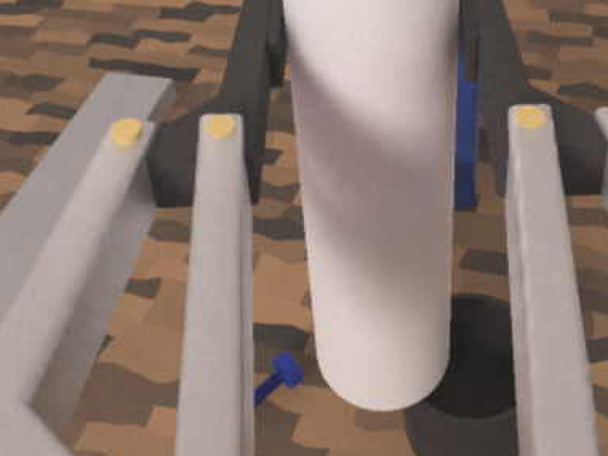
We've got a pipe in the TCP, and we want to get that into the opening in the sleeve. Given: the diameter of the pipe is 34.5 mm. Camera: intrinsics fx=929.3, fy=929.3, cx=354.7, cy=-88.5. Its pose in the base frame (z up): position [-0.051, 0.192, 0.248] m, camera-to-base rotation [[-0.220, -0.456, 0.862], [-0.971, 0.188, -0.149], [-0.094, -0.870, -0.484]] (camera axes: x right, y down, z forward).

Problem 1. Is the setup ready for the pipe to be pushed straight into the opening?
Not yet. Swing the pipe's upper end 3 deg left and 3 deg to the far side, pivoting on its lower end. Shift the pipe 22 mm right and 1 mm to the near side. Then slide it straight in.
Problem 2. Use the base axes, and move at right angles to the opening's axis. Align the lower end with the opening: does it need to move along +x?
no
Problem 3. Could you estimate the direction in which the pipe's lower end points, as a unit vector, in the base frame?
[0.06, 0.05, -1.00]
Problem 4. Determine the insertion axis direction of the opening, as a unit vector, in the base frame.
[0.00, 0.00, -1.00]
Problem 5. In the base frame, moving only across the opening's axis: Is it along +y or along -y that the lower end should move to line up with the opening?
-y
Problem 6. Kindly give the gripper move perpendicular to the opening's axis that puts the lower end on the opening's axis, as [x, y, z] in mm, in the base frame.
[-5.9, -21.7, 0.0]
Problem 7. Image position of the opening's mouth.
(470, 354)
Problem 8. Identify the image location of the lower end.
(382, 345)
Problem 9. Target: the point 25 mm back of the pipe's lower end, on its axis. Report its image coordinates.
(380, 284)
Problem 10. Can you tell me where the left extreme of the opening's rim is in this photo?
(403, 359)
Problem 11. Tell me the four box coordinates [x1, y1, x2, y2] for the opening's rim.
[403, 297, 537, 418]
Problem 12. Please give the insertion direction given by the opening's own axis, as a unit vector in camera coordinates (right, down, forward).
[0.09, 0.87, 0.48]
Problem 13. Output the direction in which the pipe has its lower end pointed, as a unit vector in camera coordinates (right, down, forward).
[0.04, 0.85, 0.53]
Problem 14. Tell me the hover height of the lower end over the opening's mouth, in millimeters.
4 mm
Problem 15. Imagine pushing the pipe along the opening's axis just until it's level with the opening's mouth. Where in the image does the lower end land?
(384, 356)
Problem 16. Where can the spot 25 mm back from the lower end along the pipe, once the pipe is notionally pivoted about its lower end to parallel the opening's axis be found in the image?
(374, 280)
